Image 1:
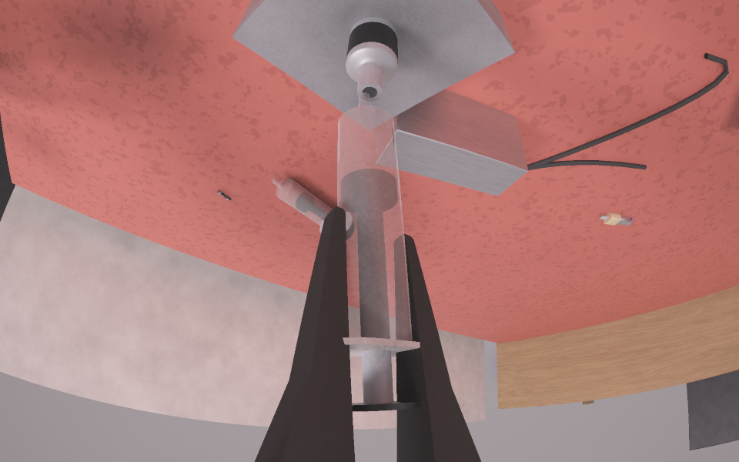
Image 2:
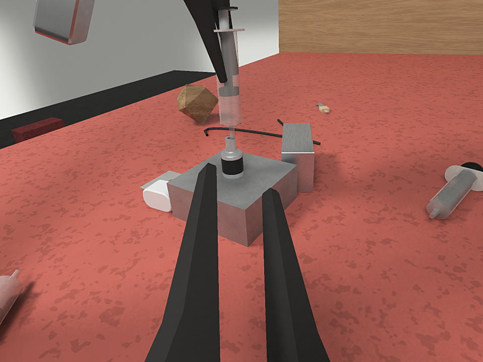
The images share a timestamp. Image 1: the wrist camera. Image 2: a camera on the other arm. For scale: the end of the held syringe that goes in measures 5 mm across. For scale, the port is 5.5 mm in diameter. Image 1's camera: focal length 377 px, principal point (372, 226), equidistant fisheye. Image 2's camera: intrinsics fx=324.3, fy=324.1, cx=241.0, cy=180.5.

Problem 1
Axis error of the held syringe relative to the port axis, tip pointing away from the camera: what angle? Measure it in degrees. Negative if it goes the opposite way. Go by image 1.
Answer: -1
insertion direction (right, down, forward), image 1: [0.04, -0.89, 0.45]
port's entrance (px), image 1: (369, 92)
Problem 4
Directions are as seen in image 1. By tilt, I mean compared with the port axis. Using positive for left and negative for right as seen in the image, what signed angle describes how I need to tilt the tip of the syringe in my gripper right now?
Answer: -5°
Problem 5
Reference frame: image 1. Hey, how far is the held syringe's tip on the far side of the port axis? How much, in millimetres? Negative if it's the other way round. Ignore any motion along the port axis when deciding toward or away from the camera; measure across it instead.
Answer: 1.8
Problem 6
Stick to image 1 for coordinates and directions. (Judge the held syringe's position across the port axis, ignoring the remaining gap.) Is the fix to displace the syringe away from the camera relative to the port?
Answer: No
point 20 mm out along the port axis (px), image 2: (228, 116)
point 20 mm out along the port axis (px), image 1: (367, 133)
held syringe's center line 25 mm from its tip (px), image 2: (230, 110)
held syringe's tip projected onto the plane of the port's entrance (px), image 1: (364, 95)
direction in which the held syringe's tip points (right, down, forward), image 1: [-0.04, -0.90, 0.43]
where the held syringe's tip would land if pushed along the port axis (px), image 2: (232, 138)
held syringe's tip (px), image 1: (364, 96)
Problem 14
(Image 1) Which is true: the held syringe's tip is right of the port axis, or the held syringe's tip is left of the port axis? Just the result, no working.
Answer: left
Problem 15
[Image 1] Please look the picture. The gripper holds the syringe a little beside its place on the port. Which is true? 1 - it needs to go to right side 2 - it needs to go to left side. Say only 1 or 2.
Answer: 1
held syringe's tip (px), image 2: (232, 138)
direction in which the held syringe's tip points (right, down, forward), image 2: [0.06, 0.91, 0.41]
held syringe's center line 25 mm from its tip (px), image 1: (367, 150)
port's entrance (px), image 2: (230, 137)
